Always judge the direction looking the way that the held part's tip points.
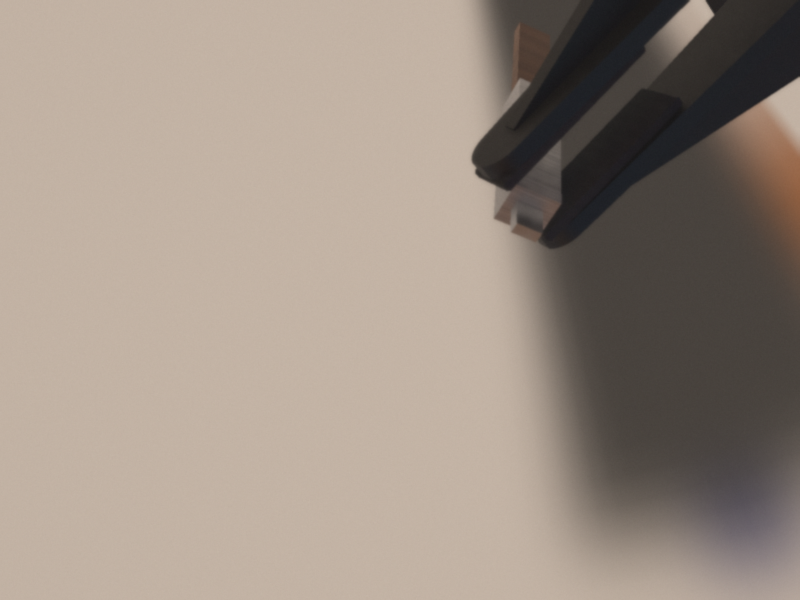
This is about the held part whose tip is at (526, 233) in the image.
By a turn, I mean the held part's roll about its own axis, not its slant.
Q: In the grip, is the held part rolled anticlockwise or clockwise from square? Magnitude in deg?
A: clockwise, 29 degrees
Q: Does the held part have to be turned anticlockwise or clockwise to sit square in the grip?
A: anticlockwise
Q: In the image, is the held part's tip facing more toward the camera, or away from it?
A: toward
